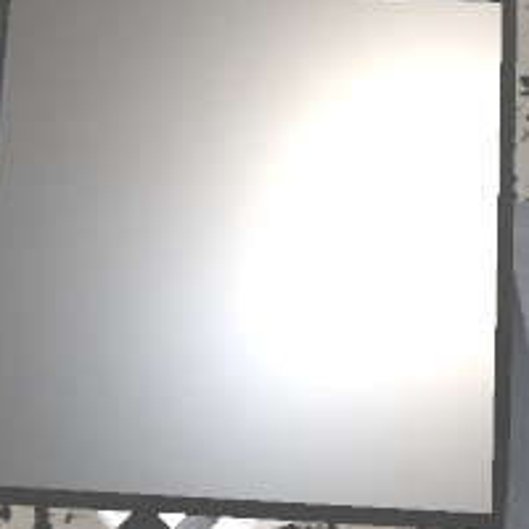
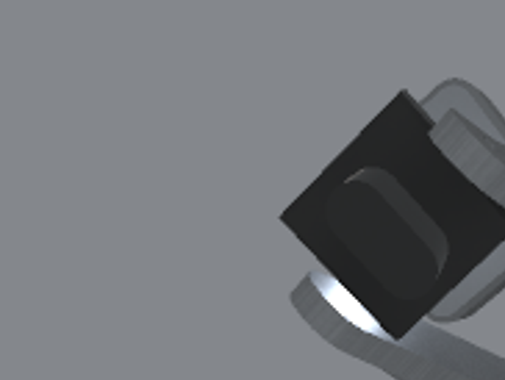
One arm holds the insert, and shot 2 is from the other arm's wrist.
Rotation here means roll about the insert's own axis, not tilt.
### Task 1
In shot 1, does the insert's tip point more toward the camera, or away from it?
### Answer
Away

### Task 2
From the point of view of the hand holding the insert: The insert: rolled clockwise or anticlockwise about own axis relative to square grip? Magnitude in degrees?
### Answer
4° anticlockwise

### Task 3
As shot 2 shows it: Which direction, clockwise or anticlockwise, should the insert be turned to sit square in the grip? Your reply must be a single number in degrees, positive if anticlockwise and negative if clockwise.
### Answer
4
